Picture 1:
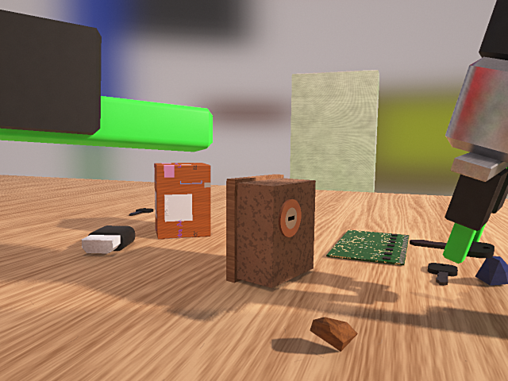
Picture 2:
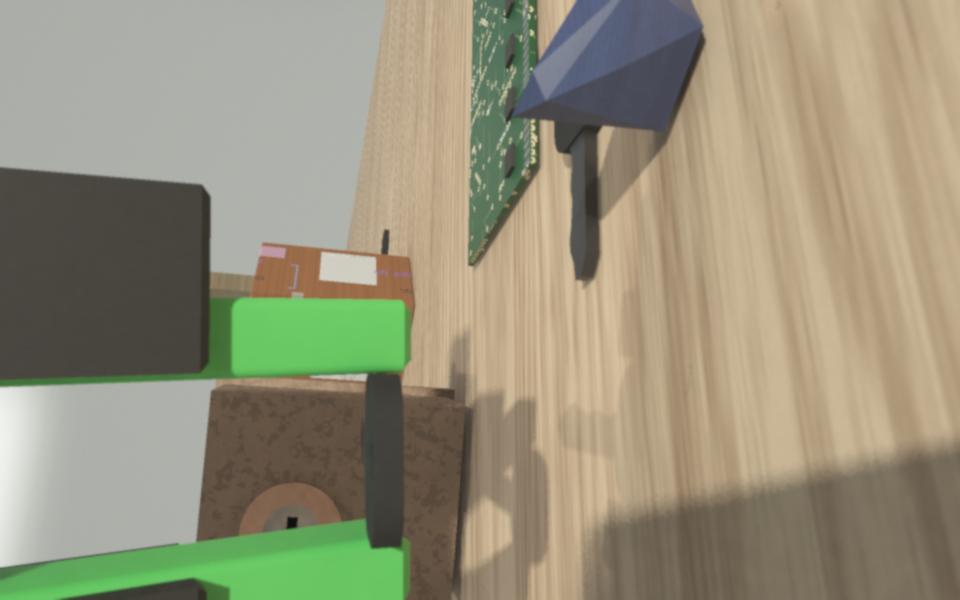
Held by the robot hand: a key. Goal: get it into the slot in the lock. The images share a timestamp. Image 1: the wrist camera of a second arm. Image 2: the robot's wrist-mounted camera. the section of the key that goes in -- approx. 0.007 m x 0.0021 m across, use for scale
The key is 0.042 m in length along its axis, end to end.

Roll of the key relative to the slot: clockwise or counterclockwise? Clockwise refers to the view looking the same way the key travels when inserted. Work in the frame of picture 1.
Counterclockwise

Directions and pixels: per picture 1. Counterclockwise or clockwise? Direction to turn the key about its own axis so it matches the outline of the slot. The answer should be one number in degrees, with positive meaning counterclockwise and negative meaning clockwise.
-4.5

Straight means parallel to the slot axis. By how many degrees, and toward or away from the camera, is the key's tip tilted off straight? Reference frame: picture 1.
2.6 degrees, toward the camera.

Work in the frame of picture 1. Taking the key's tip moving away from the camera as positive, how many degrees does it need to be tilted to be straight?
2.6°

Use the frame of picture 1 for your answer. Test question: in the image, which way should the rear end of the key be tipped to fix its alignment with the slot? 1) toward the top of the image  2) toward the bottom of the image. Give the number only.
2

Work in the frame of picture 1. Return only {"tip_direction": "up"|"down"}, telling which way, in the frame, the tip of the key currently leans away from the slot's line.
{"tip_direction": "down"}

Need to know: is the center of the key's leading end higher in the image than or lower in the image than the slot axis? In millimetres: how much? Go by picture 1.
3.5 mm lower

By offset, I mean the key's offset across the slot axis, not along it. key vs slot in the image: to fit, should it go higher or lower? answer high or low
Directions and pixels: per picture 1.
high

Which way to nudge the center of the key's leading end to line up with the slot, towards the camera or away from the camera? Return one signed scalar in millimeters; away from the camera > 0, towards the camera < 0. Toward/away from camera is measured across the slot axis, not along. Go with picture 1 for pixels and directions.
-32.0
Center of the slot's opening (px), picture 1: (291, 218)
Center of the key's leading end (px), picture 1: (410, 241)
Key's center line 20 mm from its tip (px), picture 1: (447, 246)
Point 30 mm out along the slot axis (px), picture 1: (336, 224)
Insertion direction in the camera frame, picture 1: [-0.79, -0.08, 0.61]
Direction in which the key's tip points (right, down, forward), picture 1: [-0.82, -0.05, 0.57]
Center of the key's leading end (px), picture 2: (367, 436)
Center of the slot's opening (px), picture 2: (291, 533)
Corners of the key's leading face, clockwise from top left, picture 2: (360, 429), (373, 428), (373, 442), (360, 443)
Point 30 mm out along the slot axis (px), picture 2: (286, 572)
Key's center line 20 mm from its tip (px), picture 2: (375, 446)
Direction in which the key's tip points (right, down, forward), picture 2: [-0.21, 0.11, 0.97]
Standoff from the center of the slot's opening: 61.7 mm
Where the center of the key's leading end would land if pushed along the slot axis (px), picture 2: (348, 404)
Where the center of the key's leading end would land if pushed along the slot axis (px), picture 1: (315, 227)

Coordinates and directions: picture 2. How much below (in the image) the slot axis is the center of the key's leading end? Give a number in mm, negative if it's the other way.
-29.5

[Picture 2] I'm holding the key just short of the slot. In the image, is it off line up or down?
up

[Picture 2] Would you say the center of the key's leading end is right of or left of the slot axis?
Right

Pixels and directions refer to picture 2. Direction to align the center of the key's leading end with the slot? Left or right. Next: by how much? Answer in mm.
12.8 mm left

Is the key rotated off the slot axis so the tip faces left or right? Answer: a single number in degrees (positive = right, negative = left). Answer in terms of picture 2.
1.1
